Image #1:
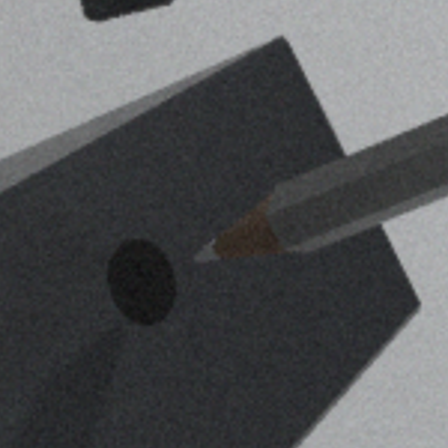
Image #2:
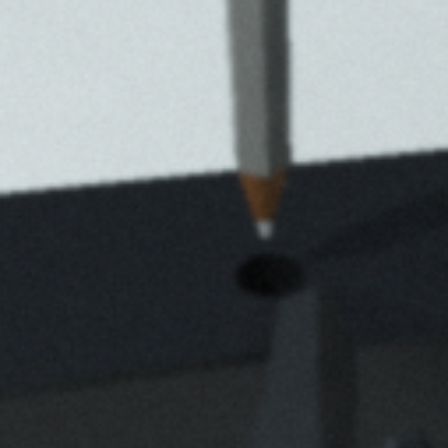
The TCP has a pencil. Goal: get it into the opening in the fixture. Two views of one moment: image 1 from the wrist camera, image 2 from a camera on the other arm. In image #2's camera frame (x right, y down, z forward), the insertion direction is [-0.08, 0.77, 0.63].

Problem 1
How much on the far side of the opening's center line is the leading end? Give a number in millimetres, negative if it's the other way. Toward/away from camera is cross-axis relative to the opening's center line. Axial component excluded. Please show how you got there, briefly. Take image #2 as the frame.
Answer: Image #2: leading end at (265,235), opening at (270,275)
Image #1: leading end at (197,257), opening at (142,281)
Let g be the gap along the axis, d the offset away from image #2's camera, and s the offset to the right in image #2
s ≈ -0.4 mm
In image #2 it looks 4.7 mm out along the axis: 0.77 g + 0.64 d = 4.7
In image #1 it looks -0.2 mm across the axis (down is positive): 1.0 d + 0.05 s = -0.2
Solving: g = 6.3 mm, d = -0.2 mm
=> -0.2
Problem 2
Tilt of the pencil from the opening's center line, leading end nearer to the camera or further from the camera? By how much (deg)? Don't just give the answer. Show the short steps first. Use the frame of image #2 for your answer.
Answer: Leading end at (265,235)
20 mm back along its center line: (260,90)
If it were straight, that would be at (260,90)
The difference has a component of 0.3 px nearer to the camera
At about 4.82 px/mm, that's 0.3 / 4.82 = 0.1 mm
Its rear end leans asin(0.1 / 20) = 0° that way
=> 0 deg
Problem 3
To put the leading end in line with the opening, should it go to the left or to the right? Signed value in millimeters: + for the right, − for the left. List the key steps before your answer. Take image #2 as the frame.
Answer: Leading end at (265,235), opening at (270,275)
Gap along the axis ≈ 6.2 mm
Pushed straight in, it lands at (266,275)
Its miss has a component of 3.7 px to the left
Scale that way ≈ 8.26 px/mm
Offset = 3.7 / 8.26 = 0.4 mm
=> 0.4
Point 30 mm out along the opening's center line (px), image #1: (404,175)
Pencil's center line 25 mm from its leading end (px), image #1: (417,167)
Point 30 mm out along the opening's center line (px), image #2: (264,59)
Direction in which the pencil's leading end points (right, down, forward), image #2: [-0.08, 0.77, 0.63]
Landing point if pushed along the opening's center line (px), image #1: (145,278)
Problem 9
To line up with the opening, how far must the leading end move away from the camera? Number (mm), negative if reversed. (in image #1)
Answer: -0.4
